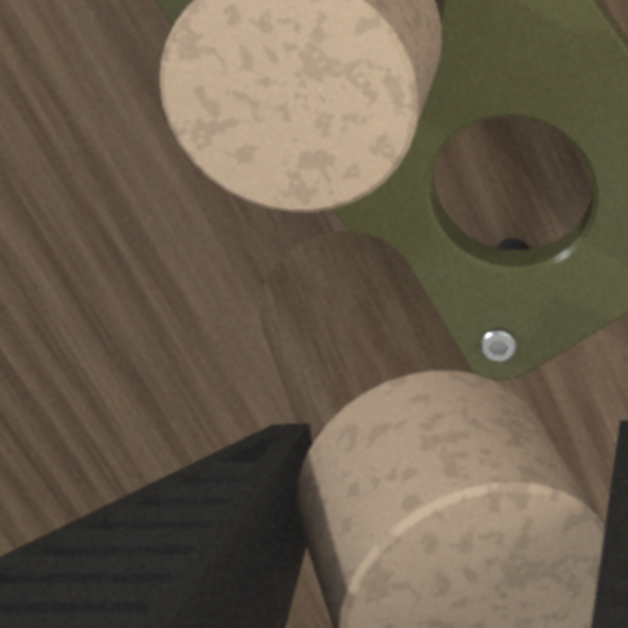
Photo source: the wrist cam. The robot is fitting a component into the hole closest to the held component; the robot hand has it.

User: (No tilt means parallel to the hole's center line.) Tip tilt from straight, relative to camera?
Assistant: 7.8° away from the camera.
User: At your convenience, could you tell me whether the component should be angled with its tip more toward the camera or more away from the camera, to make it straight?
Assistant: Toward
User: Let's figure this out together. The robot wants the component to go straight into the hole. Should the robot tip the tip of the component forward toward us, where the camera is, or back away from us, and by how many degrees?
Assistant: Forward toward us, 7.8 degrees.
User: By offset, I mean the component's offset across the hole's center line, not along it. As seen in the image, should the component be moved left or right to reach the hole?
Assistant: Right
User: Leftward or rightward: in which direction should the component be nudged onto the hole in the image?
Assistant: Rightward
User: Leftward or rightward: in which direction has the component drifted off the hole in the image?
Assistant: Leftward
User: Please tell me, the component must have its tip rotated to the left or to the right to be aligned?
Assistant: To the right.
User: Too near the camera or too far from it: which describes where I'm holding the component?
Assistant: Too far from it.
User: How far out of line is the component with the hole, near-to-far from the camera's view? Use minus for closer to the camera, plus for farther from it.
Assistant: +12.0 mm
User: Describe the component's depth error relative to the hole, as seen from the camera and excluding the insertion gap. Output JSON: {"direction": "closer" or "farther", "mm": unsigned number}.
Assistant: {"direction": "farther", "mm": 12.0}
